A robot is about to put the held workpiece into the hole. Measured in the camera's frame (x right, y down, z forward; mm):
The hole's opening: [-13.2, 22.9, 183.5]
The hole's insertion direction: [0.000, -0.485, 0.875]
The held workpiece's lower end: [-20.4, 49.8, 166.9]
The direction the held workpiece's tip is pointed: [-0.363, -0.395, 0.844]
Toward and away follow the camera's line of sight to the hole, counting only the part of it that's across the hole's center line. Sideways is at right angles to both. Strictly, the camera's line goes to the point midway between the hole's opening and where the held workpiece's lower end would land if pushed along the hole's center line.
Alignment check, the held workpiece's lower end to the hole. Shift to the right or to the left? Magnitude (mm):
right, 5 mm

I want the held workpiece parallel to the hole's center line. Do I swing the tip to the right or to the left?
right

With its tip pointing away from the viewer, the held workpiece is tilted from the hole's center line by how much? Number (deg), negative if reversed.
7

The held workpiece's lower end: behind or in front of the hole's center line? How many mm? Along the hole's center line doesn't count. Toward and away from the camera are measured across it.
behind, 16 mm
